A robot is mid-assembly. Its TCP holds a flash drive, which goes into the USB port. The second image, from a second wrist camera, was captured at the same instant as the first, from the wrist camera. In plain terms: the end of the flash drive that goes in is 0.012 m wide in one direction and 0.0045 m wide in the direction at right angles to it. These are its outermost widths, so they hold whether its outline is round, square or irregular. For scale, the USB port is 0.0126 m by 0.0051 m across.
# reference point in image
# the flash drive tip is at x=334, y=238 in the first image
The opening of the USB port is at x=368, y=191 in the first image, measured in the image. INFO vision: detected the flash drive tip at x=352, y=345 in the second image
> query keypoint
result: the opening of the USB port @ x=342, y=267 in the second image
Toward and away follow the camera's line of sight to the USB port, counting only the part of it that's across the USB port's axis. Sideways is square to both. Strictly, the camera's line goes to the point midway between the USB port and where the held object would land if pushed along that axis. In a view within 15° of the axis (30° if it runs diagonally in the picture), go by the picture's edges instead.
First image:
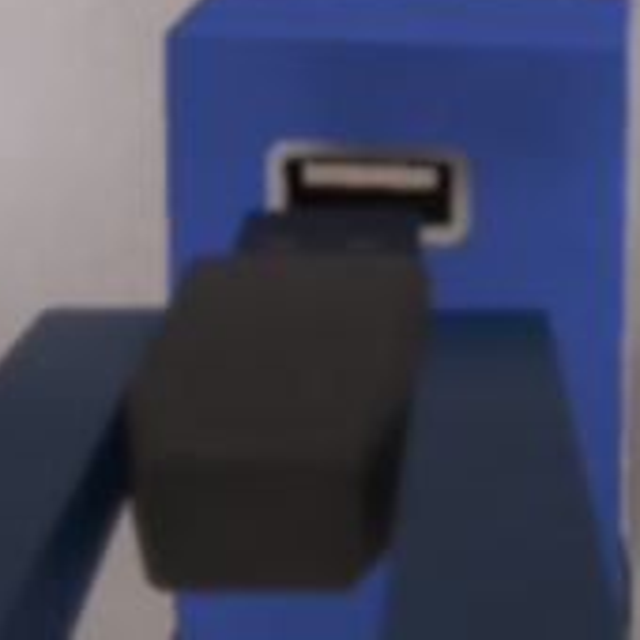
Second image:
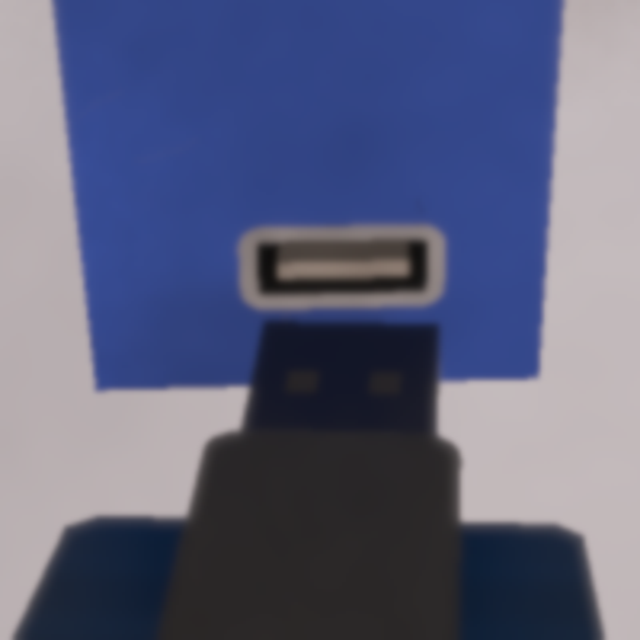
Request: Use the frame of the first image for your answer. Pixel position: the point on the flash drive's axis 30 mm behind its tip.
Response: x=255, y=511
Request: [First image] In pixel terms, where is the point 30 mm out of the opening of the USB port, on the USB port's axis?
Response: x=269, y=417
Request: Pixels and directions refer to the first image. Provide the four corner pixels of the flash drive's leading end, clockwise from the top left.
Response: x=246, y=206, x=422, y=207, x=422, y=269, x=248, y=268
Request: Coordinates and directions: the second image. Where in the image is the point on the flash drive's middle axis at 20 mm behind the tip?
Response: x=319, y=610
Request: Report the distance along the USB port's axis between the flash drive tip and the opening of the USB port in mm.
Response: 7.9 mm
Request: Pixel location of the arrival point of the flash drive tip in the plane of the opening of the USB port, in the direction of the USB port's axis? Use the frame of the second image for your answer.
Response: x=354, y=267
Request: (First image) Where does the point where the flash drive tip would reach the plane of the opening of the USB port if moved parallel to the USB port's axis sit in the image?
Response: x=356, y=191
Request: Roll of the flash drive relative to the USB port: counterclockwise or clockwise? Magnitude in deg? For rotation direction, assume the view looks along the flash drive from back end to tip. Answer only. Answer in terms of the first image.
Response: Counterclockwise, 1°
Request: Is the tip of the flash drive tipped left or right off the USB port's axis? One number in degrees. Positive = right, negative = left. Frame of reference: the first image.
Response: -4
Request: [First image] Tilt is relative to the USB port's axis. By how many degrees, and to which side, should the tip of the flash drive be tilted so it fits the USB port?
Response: 4° to the right
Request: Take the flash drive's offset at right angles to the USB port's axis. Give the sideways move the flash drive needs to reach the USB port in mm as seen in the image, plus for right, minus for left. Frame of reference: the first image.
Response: +0.8 mm
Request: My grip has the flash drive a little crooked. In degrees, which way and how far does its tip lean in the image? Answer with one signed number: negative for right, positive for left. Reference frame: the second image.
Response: -4°
